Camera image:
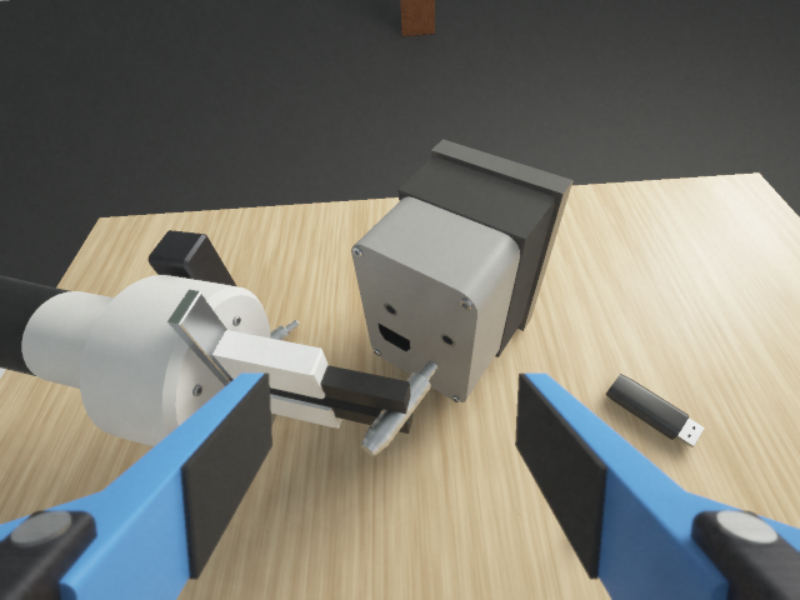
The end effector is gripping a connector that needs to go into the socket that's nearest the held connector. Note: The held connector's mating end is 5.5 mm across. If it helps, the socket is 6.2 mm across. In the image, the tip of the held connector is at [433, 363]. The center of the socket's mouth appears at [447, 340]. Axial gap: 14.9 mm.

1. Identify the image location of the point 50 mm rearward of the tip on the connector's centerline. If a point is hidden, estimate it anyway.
[368, 449]
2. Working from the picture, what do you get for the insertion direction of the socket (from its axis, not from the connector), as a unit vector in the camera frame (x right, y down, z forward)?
[0.58, -0.66, 0.47]
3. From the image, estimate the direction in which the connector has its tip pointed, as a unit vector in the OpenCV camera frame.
[0.58, -0.63, 0.52]
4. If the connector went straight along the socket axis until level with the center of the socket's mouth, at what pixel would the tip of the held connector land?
[450, 341]
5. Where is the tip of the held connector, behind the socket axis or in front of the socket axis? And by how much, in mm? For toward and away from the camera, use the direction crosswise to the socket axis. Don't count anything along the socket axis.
in front, 0.5 mm
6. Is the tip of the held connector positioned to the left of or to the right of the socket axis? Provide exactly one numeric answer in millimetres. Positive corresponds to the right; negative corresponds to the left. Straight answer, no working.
+1.4
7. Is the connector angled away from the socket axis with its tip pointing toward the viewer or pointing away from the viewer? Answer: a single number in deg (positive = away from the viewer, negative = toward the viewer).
+3.0
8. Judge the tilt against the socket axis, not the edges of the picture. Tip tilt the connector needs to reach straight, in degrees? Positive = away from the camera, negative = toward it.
-3.0°
